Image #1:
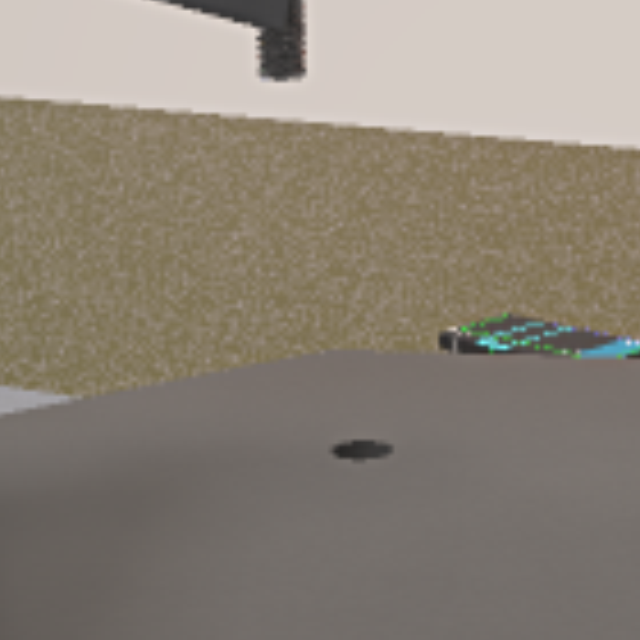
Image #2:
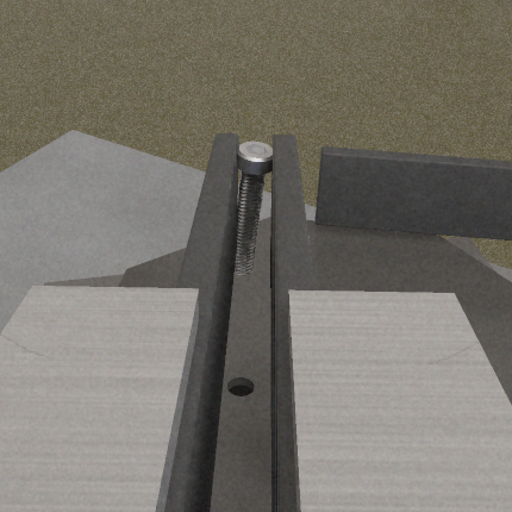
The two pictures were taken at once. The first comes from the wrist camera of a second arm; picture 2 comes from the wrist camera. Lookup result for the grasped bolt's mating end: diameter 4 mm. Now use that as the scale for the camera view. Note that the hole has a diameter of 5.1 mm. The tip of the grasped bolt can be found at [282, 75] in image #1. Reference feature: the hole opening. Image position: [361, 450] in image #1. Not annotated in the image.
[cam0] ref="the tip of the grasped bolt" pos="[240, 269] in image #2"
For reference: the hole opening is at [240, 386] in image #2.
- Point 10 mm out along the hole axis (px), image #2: [242, 344]
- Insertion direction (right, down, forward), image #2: [-0.04, 0.89, 0.45]
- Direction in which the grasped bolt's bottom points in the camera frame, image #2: [-0.12, 0.88, 0.45]
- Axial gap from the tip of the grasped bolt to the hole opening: 30.7 mm
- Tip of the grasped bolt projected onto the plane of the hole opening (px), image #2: [235, 409]
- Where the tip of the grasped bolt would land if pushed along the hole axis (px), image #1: [288, 448]
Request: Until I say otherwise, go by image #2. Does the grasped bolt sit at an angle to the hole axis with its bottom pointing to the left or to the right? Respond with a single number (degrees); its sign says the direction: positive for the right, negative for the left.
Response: -5
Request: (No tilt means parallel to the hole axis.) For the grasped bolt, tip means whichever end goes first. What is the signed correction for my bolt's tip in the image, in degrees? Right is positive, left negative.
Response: 5°
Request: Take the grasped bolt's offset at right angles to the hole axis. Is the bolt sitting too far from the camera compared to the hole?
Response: No
